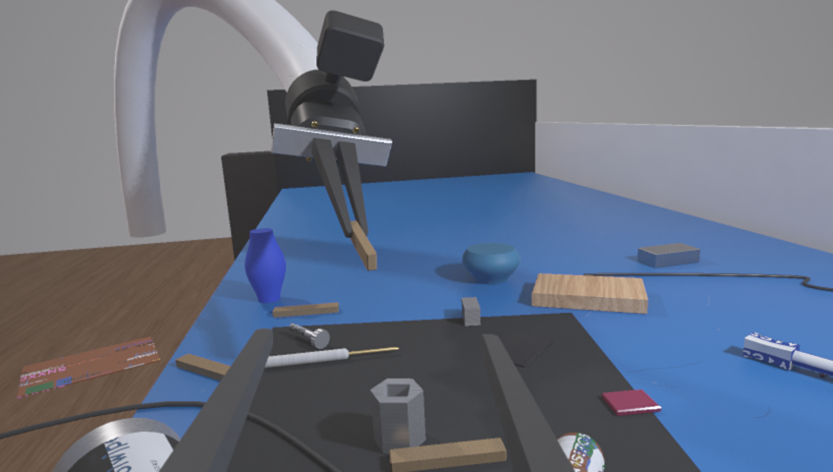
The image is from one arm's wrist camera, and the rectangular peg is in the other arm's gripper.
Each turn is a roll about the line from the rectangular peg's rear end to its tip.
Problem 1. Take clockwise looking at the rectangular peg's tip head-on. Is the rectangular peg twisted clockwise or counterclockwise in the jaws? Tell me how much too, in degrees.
counterclockwise, 10°
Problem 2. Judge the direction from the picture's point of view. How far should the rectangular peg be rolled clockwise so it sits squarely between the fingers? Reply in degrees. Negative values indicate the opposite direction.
10
